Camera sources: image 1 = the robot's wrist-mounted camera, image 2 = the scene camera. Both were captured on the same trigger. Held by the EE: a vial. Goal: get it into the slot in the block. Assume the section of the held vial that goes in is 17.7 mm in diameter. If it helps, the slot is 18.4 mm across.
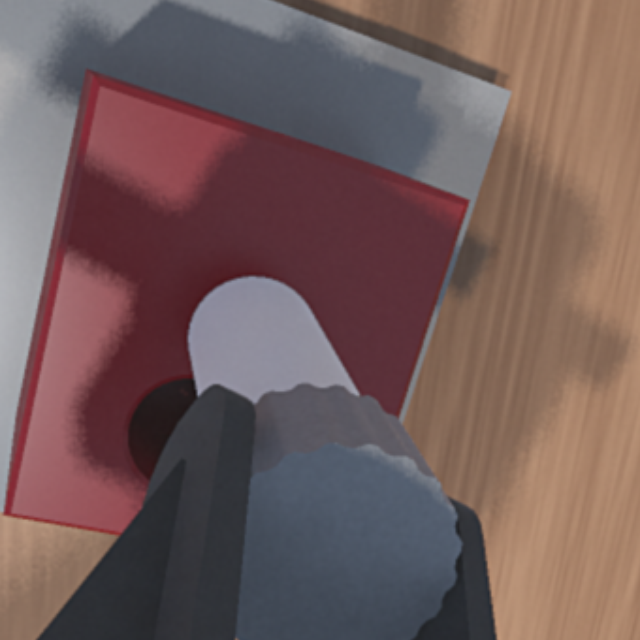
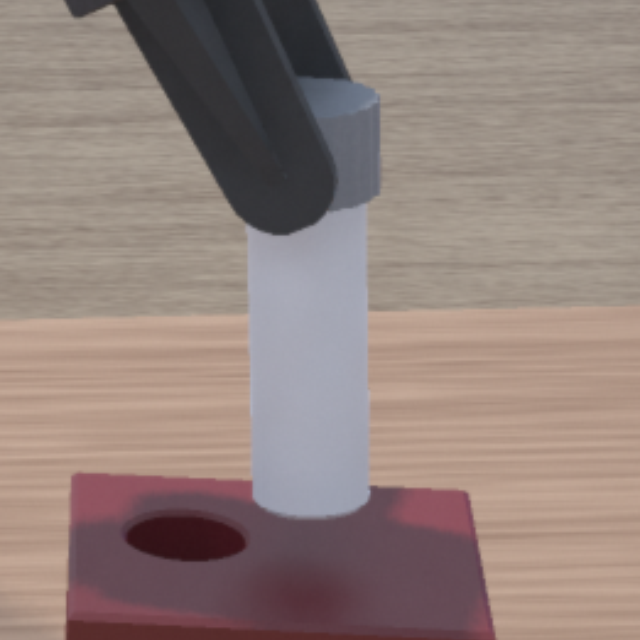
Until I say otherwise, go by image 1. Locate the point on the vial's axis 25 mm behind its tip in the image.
(276, 401)

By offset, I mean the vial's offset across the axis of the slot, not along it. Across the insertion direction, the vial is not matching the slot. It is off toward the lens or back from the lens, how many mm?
Toward the lens, 13 mm.

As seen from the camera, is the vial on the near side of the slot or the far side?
near

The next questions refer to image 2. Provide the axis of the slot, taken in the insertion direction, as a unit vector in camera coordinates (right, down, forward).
[0.01, 0.95, 0.32]

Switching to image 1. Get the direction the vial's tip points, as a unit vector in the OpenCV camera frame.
[-0.23, -0.45, 0.86]

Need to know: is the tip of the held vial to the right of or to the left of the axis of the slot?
Right

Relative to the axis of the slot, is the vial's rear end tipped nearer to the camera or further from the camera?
Further

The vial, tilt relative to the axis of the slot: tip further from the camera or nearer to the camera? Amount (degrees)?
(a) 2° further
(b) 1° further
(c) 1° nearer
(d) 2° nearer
d

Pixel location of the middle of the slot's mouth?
(191, 439)

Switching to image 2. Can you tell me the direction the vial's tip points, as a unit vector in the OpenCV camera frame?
[0.07, 0.96, 0.28]

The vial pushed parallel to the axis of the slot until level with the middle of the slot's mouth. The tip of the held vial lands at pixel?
(308, 549)

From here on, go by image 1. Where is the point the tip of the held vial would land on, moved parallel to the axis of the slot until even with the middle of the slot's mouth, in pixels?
(244, 325)

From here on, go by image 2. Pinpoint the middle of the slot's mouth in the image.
(185, 534)

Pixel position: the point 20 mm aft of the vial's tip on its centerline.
(309, 378)

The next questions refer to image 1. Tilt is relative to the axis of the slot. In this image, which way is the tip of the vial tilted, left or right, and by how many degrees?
Right, 4 degrees

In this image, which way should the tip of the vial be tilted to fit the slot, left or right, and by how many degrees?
Left, 4 degrees

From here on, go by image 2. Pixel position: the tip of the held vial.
(311, 500)

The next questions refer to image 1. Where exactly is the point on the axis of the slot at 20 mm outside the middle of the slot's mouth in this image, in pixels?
(207, 488)

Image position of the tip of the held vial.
(253, 338)

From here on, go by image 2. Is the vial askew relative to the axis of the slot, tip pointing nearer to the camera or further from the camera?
Nearer
